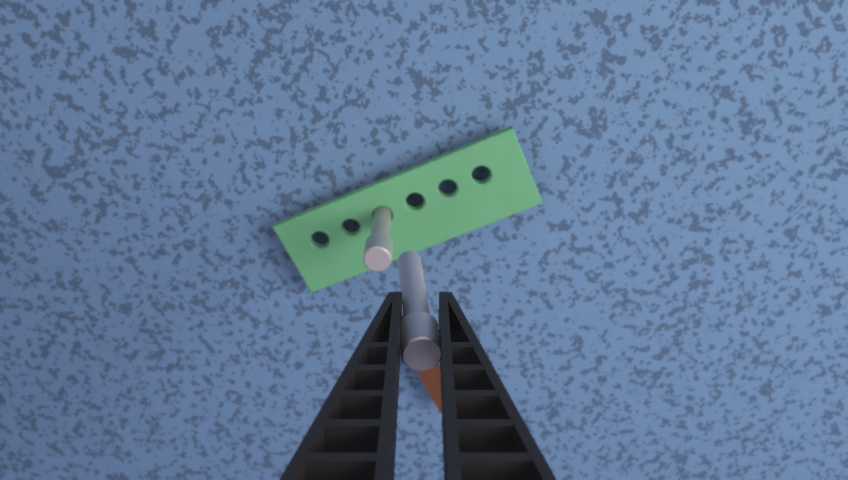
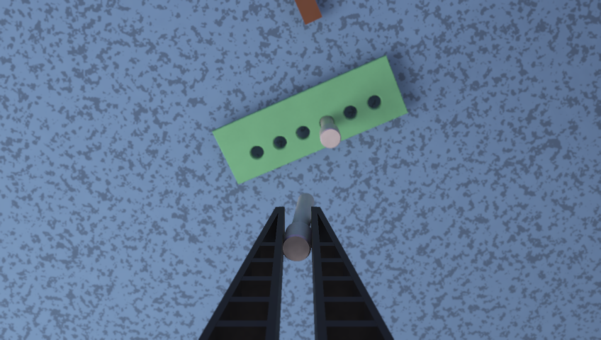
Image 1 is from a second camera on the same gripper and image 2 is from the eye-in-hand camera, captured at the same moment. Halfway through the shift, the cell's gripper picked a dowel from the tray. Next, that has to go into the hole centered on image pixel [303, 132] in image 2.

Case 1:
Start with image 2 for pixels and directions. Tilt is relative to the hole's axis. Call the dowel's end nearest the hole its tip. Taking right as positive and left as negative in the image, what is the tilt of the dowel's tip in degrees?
4.7°
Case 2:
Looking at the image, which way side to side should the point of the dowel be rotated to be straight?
Left
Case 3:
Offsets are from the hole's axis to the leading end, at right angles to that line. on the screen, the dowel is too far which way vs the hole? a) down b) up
a
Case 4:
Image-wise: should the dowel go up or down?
Up
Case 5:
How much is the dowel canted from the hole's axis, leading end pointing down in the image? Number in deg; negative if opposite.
0.2
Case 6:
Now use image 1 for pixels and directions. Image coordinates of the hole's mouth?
[414, 202]
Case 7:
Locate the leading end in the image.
[409, 260]
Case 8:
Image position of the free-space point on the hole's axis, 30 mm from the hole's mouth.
[413, 237]
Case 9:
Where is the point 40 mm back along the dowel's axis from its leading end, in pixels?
[420, 340]
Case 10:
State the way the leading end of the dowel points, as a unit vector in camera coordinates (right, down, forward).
[-0.08, -0.45, 0.89]
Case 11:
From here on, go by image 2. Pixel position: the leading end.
[306, 200]
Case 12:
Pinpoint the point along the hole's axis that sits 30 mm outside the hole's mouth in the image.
[303, 146]
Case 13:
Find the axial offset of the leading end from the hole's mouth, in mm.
69.7 mm
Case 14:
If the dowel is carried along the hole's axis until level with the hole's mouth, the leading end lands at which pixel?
[304, 155]
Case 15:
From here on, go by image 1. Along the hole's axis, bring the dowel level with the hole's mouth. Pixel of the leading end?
[412, 171]
